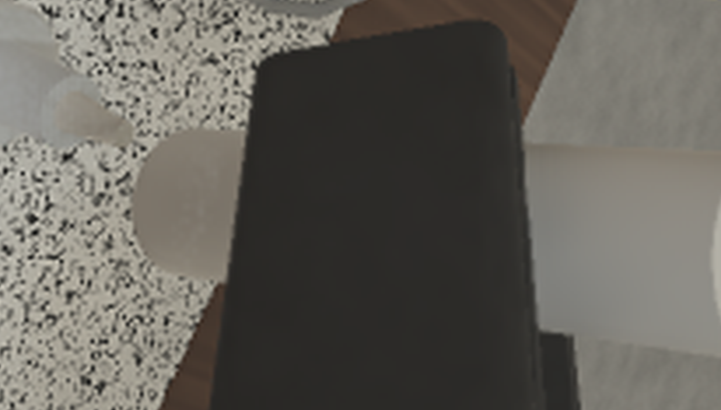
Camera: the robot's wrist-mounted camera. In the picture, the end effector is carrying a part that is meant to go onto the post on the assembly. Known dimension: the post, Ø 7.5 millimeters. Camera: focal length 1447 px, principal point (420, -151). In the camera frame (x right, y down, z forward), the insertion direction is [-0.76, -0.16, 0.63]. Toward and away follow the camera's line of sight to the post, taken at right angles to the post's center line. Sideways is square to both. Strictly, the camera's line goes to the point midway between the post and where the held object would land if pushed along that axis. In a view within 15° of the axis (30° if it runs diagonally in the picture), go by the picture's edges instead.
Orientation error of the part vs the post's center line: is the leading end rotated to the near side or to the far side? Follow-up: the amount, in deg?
Far side, 9°

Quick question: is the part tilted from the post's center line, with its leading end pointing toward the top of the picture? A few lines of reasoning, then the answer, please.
Leading end at (187, 201)
30 mm back along its center line: (462, 227)
If it were straight, that would be at (468, 334)
The difference has a component of 94.0 px toward the top of the picture
At about 14.77 px/mm, that's 94.0 / 14.77 = 6.4 mm
Its back end leans asin(6.4 / 30) = 12° that way, so its leading end points toward the bottom of the picture
=> No

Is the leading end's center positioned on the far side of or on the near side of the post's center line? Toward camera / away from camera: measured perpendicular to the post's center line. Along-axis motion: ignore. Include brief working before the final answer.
Leading end at (187, 201), post at (124, 135)
Gap along the axis ≈ 8.2 mm
Pushed straight on, it lands at (125, 171)
Its miss has a component of 17.1 px to the far side
Scale that way ≈ 8.36 px/mm
Offset = 17.1 / 8.36 = 2.0 mm
=> Far side
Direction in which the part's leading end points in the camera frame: [-0.74, 0.10, 0.66]
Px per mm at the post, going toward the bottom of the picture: 12.0
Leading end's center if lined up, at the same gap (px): (186, 163)
